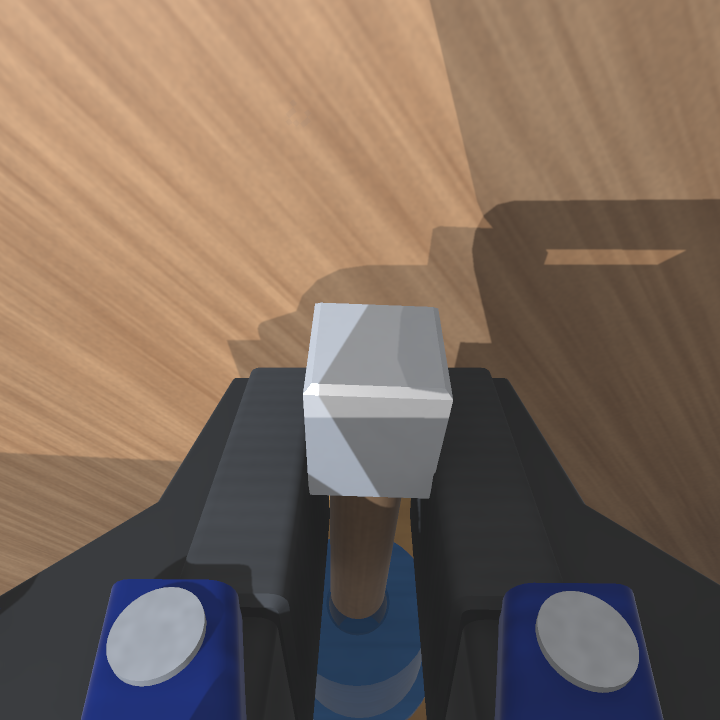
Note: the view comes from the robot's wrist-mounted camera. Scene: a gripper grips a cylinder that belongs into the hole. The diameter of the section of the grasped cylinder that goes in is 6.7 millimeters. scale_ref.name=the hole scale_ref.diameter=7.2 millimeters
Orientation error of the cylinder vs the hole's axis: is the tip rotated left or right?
left
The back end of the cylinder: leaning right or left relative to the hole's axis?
right
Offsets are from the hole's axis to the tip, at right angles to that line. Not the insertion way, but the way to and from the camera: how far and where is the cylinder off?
0.6 mm too far from the camera
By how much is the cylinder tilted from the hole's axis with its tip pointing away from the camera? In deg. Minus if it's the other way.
0
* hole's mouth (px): [357, 601]
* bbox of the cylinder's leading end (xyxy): [335, 570, 379, 615]
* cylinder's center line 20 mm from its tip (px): [364, 507]
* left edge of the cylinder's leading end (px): [335, 592]
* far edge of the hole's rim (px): [356, 572]
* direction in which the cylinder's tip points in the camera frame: [-0.04, 0.73, 0.69]
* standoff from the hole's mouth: 1.2 mm
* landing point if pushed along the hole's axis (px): [357, 595]
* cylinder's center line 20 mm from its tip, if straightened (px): [354, 508]
